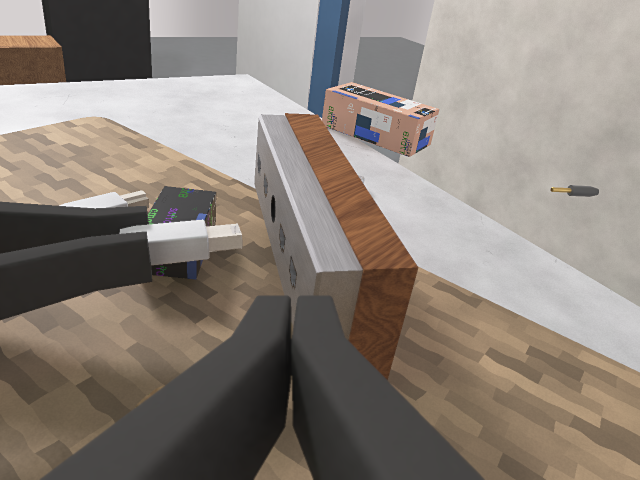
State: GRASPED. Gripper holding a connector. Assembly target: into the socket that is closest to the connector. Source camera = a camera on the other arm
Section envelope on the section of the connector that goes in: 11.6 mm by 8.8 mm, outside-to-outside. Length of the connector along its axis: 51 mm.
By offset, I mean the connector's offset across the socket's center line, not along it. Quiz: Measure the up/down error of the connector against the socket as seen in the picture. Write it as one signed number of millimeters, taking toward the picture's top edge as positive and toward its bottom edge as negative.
+1.3 mm
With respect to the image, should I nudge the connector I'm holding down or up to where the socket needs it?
down
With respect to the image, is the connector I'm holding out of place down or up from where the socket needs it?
up
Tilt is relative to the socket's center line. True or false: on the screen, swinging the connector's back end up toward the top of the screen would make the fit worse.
False
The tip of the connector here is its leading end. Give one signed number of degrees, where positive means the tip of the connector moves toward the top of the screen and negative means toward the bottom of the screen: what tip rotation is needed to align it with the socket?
-5
